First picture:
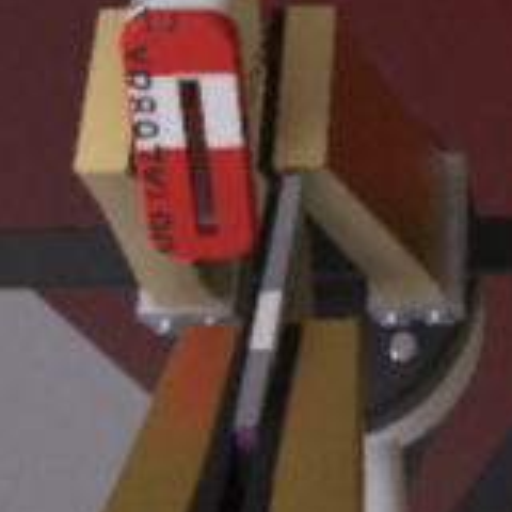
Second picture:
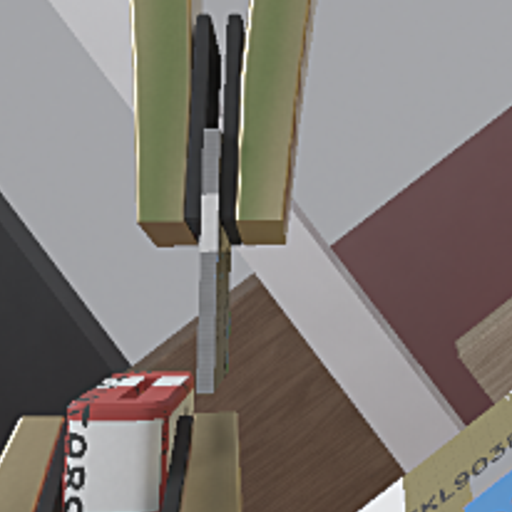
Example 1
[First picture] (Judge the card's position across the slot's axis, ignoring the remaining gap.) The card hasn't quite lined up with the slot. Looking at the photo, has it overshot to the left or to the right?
It has overshot to the right.
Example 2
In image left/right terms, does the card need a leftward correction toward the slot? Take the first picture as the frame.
Yes
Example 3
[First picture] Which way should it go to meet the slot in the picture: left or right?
Left
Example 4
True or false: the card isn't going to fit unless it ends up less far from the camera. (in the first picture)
True
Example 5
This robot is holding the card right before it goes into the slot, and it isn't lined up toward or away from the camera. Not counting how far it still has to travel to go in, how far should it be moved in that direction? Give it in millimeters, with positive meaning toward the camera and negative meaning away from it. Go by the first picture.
+10 mm
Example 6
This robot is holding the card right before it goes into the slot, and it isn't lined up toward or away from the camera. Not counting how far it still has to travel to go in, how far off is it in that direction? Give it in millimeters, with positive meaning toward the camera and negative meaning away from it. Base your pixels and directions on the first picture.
-10 mm
